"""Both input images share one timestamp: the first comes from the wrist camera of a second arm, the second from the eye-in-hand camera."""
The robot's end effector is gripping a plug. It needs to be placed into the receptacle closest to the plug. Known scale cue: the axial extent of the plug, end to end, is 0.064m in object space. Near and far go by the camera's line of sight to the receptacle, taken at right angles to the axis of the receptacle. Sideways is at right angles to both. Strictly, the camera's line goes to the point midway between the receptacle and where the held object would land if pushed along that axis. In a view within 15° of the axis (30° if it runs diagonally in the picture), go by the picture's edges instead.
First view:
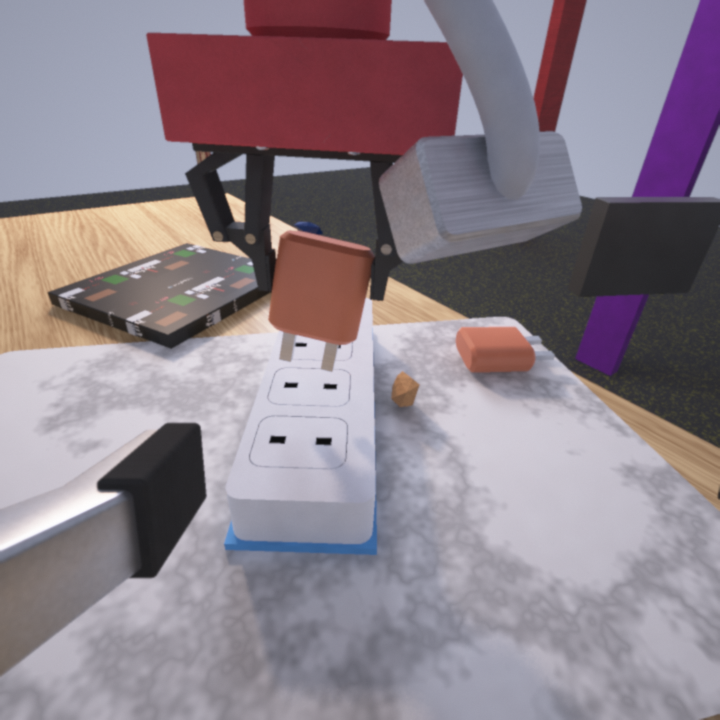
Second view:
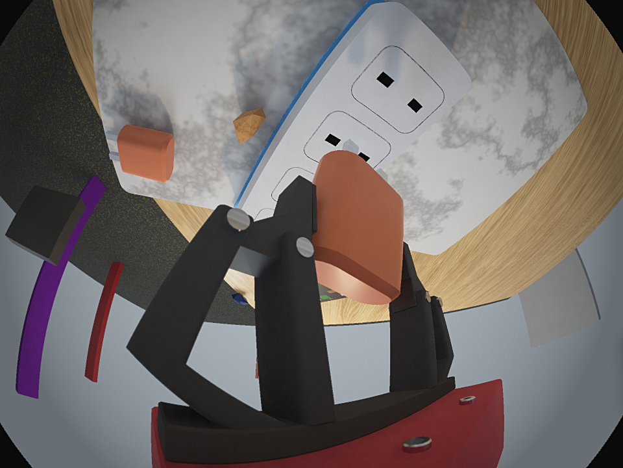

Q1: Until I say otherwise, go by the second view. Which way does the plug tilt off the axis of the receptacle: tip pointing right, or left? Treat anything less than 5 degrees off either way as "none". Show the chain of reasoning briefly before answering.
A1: Tip at (367, 159)
50 mm back along its center line: (354, 248)
If it were straight, that would be at (390, 247)
The difference has a component of 35.5 px left
At about 2.84 px/mm, that's 35.5 / 2.84 = 12.5 mm
Its tail end leans asin(12.5 / 50) = 14° that way, so its tip points right
So: right
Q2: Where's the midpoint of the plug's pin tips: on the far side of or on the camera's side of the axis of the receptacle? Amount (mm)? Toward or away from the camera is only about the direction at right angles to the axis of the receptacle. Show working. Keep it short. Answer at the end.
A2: The second view: tip at (367, 159), receptacle at (348, 149)
The first view: tip at (306, 365), receptacle at (310, 385)
Let g be the gap along the axis, d the offset away from the second view's camera, and s the offset to the right in the second view
s ≈ 8.3 mm
In the second view it looks 6.5 mm out along the axis: 0.56 g + 0.82 d - 0.05 s = 6.5
In the first view it looks 10.8 mm out along the axis: 0.81 g + 0.42 d - 0.41 s = 10.8
Solving: g = 20.4 mm, d = -5.5 mm
So: camera's side, 5.5 mm
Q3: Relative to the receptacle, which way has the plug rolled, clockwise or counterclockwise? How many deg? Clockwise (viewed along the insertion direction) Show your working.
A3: Across its tip, its midline runs from (346, 140) to (384, 176)
Matched to the receptacle, that would run from (344, 142) to (387, 175)
So it's rolled about 7° clockwise
So: clockwise, 7 degrees
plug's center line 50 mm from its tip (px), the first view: (323, 270)
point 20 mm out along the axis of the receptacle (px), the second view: (353, 170)
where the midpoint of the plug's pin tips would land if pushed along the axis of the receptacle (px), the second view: (360, 137)
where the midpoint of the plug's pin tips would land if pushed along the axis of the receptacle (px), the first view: (307, 396)
